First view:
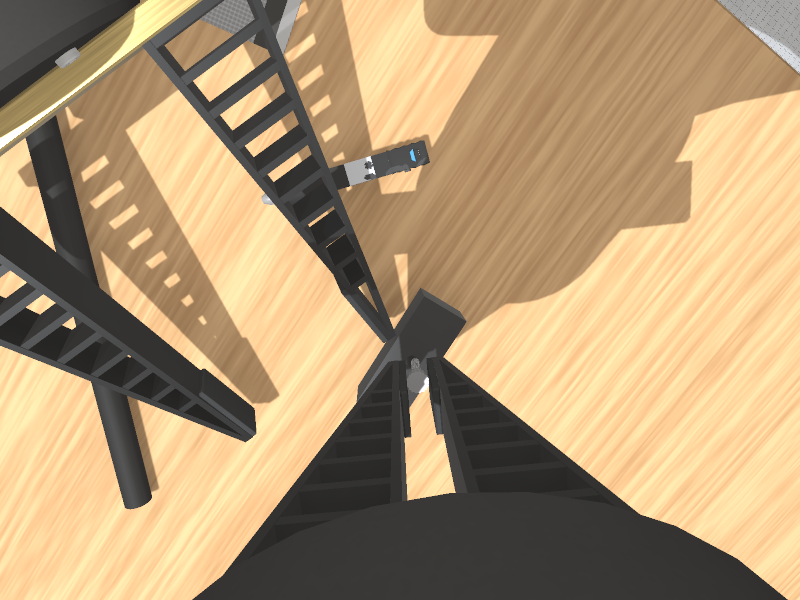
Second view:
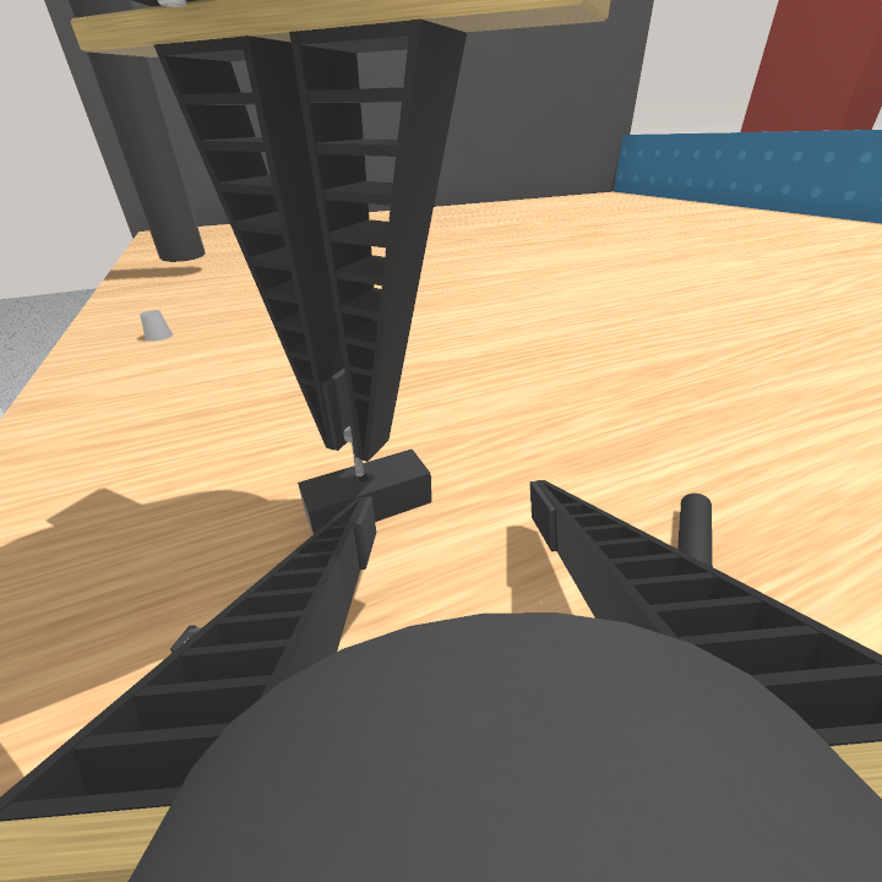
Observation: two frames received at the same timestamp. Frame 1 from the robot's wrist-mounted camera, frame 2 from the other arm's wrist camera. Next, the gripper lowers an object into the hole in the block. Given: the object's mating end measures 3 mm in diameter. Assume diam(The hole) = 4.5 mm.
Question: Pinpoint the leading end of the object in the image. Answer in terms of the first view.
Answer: [415, 362]
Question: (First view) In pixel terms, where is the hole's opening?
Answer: [412, 361]
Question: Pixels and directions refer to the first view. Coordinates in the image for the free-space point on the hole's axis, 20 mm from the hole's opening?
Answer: [416, 383]
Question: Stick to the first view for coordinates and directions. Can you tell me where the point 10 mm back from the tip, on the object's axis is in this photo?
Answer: [416, 372]
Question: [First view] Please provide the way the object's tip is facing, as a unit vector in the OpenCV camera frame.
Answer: [-0.01, -0.20, 0.98]
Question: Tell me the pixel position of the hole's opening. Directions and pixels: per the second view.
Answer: [363, 477]
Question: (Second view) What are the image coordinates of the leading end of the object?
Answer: [360, 474]
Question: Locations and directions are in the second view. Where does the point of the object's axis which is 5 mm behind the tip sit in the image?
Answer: [358, 463]
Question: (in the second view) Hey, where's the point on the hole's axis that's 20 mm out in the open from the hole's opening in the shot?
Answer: [356, 432]
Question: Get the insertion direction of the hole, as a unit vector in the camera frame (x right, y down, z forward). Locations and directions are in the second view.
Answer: [0.02, 0.83, 0.55]
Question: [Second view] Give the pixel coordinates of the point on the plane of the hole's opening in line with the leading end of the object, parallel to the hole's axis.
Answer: [360, 477]
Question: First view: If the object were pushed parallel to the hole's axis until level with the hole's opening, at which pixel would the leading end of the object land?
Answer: [414, 360]
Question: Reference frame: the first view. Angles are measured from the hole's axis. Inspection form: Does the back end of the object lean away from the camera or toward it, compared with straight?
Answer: The back end leans 2° toward the camera.
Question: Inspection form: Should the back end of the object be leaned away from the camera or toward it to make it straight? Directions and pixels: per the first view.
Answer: The back end should be leaned 2° away from the camera.
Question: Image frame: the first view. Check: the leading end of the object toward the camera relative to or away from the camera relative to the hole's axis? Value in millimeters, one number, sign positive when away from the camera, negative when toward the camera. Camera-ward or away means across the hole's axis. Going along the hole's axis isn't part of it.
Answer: -0.1
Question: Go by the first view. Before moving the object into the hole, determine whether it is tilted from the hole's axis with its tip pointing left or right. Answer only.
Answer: right
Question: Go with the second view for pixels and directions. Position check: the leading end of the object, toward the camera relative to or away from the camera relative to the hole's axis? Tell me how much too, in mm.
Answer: 0.5 mm away
